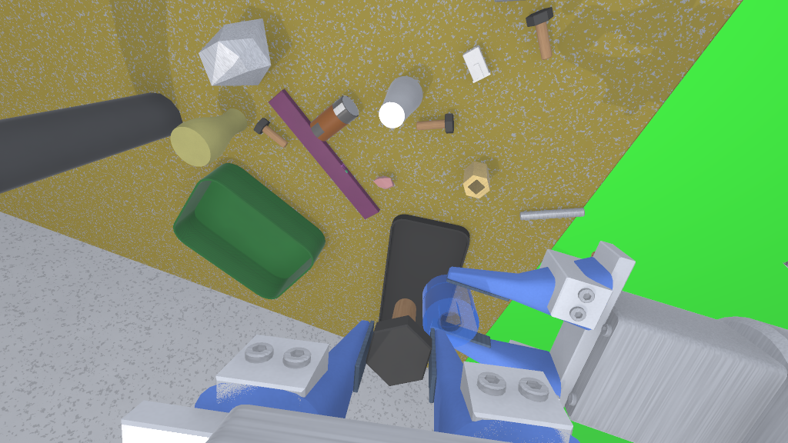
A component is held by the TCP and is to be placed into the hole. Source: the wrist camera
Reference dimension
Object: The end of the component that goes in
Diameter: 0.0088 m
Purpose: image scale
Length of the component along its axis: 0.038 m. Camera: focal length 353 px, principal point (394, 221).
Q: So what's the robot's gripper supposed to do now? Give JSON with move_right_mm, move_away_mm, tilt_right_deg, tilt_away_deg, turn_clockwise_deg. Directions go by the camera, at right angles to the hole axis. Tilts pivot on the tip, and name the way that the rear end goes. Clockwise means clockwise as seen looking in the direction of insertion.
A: {"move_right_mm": 18.3, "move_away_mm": 7.8, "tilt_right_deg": 1, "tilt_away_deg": 8, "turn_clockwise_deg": 0}
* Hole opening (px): (450, 323)
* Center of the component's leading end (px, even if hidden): (405, 308)
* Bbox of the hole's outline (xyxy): [439, 313, 461, 332]
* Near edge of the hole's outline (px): (450, 313)
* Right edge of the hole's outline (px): (461, 323)
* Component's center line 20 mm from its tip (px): (402, 329)
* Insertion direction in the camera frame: [0.07, -0.27, 0.96]
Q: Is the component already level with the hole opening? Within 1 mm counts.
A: Yes
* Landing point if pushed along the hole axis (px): (405, 307)
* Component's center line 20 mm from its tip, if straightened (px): (403, 336)
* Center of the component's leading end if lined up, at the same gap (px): (450, 324)
